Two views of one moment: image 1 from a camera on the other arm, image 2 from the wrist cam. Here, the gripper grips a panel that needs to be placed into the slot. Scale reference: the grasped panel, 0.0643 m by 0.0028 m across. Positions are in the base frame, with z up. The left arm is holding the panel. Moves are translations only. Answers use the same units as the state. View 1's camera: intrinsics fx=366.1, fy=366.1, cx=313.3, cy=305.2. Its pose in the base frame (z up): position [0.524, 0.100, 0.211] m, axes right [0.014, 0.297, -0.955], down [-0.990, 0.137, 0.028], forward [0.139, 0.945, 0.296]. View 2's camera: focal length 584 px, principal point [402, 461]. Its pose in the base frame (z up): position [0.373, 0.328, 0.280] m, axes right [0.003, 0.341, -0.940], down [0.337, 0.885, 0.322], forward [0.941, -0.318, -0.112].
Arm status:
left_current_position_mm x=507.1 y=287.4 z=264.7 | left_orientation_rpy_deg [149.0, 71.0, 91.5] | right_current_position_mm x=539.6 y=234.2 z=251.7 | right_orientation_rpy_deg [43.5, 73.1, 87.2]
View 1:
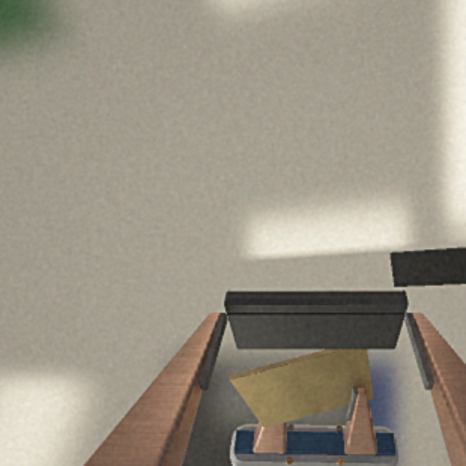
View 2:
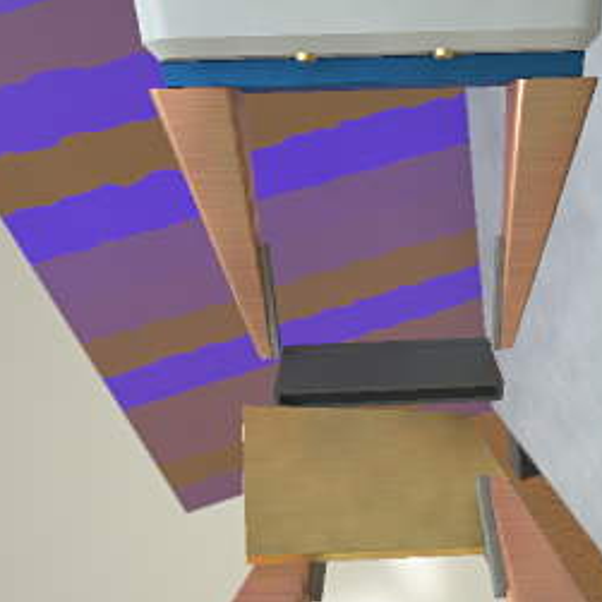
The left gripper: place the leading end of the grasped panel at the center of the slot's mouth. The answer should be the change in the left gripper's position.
x=7.4 y=-5.8 z=-10.5
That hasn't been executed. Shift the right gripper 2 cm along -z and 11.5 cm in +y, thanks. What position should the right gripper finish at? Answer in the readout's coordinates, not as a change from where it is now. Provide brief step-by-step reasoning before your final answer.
Now at x=539.6 y=234.2 z=251.7
Move by x=0.0 y=115.0 z=-20.0
x: 539.6 + 0.0 = 539.6
y: 234.2 + 115.0 = 349.2
z: 251.7 - 20.0 = 231.7
Answer: x=539.6 y=349.2 z=231.7
